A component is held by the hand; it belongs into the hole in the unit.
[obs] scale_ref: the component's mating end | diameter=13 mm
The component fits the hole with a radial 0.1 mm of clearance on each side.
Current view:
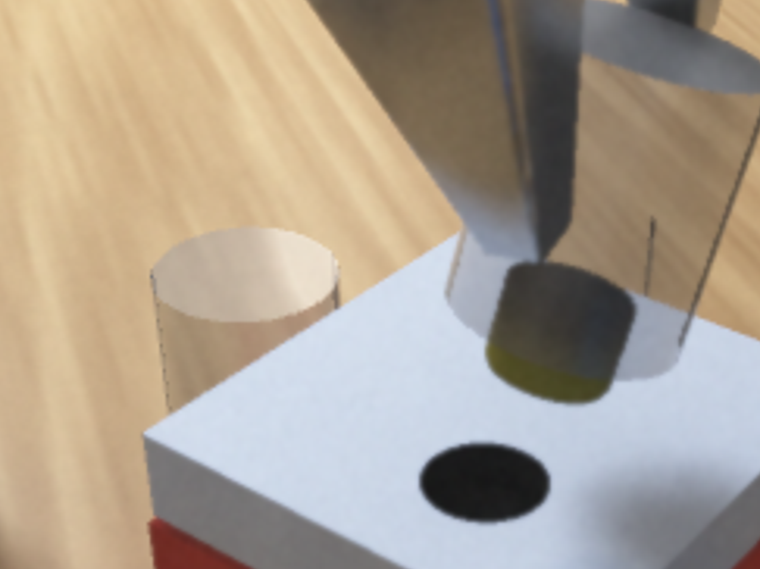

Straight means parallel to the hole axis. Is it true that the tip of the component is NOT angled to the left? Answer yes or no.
no
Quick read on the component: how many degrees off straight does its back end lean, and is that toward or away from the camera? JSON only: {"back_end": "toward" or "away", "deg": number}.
{"back_end": "away", "deg": 8}
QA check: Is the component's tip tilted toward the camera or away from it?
The tip is tilted 8° toward the camera.
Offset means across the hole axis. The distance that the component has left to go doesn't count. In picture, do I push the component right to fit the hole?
No
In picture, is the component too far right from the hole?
Yes
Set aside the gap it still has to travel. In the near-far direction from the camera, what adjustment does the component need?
Move it nearer the camera.
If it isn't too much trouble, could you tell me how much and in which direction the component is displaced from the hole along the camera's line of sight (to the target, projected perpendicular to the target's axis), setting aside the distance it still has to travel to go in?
4.3 mm away from the camera
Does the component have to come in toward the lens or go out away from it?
in
